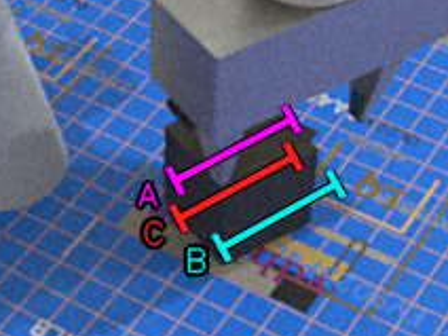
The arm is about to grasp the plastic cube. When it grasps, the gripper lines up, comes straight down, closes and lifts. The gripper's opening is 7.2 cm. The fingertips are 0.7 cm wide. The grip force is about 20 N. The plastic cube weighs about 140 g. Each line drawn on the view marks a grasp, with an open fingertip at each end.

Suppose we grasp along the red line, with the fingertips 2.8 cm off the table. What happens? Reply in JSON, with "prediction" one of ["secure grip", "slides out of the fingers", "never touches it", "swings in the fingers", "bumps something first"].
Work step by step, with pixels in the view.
Open fingertips: (179, 218) and (293, 156)
Way in: clear.
The fingers overlap it by 2.6 cm from their tips.
Width at the pads: 5.4 cm
Once gripped, the pads press on it about 5° from head-on.
Weight: about 140 g
Center of mass: (238, 175), 0.6 cm horizontally from the middle of where it's gripped
The pads can hold that.
Answer: {"prediction": "secure grip"}
